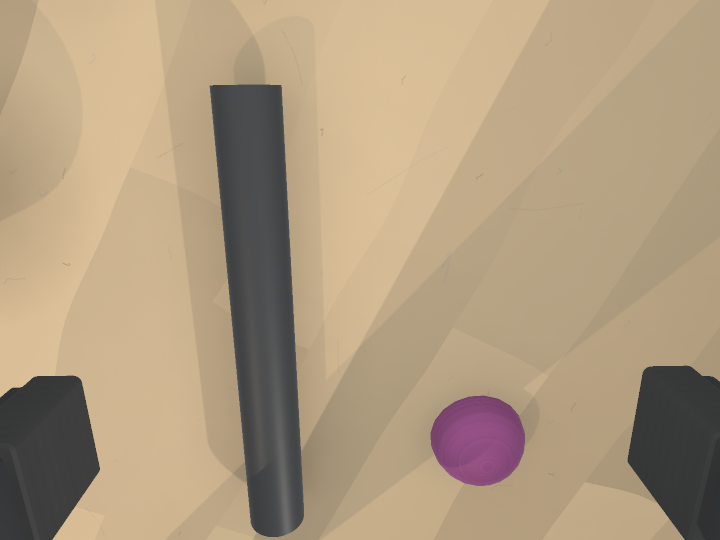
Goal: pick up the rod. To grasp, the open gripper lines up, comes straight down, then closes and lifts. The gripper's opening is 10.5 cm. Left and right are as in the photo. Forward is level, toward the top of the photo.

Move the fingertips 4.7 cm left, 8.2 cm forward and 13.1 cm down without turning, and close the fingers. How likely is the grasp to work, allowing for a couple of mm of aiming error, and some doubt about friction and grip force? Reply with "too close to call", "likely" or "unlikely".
unlikely

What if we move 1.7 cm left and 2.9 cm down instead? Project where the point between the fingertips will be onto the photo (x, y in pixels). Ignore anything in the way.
(293, 352)

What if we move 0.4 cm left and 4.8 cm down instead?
(347, 320)

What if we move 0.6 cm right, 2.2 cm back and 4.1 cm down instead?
(383, 401)

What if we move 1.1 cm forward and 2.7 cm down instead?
(361, 311)

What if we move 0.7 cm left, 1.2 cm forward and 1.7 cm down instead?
(331, 329)

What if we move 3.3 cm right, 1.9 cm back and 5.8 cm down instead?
(466, 361)

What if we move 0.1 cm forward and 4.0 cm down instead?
(361, 328)
